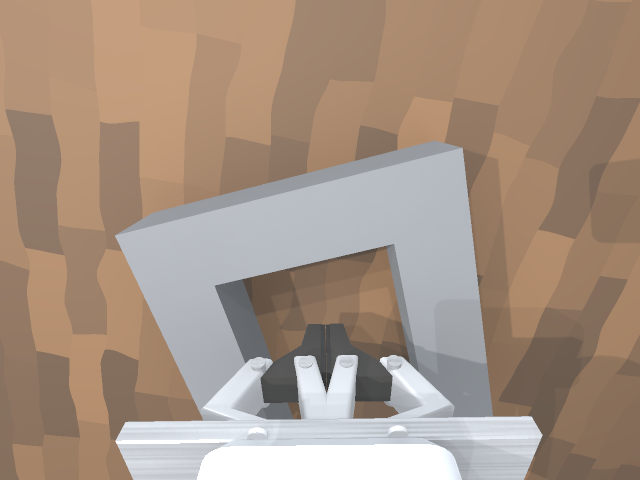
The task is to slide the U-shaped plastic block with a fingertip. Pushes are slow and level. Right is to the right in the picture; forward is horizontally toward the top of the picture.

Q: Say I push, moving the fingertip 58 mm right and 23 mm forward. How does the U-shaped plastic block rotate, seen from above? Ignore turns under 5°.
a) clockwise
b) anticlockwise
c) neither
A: b

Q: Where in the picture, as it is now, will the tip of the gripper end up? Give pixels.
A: (488, 281)

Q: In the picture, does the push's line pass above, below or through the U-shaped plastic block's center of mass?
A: Below it
